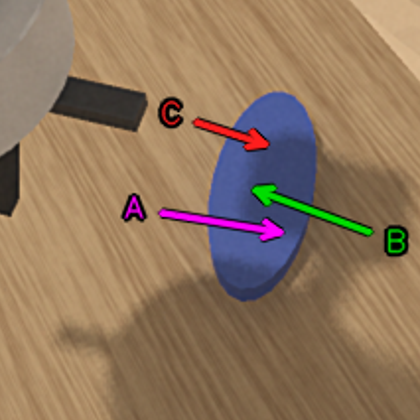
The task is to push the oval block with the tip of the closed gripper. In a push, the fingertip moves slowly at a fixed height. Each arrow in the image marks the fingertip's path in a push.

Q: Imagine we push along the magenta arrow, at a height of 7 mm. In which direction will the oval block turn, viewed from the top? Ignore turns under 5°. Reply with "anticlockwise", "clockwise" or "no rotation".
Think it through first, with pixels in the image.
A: The push goes from (162, 213) to (279, 232).
In the image, it goes mostly right.
The center of mass is at (263, 191).
The push's line passes below the center of mass.
Pushing right, below the center of mass, turns it counterclockwise.
Answer: anticlockwise
